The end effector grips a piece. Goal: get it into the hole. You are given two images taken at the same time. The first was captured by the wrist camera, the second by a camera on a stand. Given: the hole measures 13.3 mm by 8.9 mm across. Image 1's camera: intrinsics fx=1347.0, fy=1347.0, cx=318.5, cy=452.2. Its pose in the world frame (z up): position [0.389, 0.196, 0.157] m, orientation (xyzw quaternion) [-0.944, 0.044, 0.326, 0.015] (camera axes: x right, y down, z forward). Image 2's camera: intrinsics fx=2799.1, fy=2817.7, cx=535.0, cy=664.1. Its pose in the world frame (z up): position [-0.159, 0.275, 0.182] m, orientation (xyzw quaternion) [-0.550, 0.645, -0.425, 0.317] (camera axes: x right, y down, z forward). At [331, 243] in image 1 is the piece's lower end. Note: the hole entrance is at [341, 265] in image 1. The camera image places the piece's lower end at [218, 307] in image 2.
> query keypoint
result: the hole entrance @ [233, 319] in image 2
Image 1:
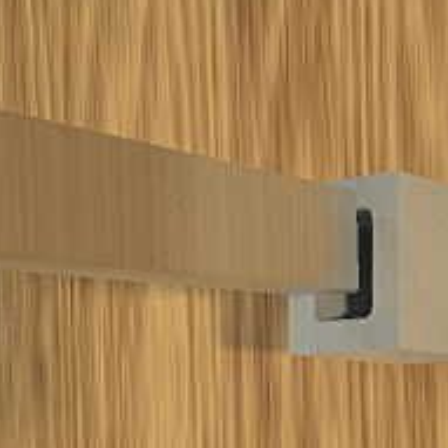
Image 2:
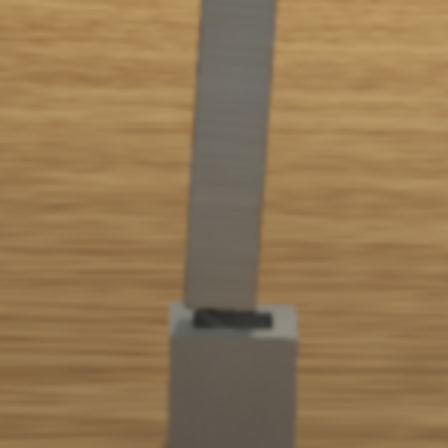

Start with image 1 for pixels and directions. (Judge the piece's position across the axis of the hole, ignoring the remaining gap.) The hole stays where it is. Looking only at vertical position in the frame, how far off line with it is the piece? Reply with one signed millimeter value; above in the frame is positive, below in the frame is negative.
+2.4 mm

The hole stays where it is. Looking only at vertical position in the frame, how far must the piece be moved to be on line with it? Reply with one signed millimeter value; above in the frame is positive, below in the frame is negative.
-2.4 mm

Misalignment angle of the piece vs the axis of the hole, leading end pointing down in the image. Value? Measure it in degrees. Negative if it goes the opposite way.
-1

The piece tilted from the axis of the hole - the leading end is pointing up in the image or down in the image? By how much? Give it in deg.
1 degree up

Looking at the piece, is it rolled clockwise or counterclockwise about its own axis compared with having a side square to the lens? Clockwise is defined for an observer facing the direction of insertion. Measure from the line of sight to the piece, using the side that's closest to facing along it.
Counterclockwise

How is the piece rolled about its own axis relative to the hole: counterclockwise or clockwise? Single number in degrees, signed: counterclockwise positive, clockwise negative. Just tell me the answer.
0

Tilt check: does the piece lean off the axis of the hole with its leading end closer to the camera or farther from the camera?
Farther
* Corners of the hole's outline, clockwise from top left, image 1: [313, 216], [370, 208], [370, 316], [313, 321]
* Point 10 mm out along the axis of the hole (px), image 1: [290, 256]
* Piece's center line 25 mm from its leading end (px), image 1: [213, 225]
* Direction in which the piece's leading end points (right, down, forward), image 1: [0.51, -0.05, 0.86]
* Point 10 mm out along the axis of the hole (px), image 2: [233, 262]
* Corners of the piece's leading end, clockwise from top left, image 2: [185, 300], [251, 305], [252, 314], [185, 308]
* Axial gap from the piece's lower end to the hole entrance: 2.1 mm
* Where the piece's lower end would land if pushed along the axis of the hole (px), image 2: [218, 319]
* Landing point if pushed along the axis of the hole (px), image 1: [342, 246]
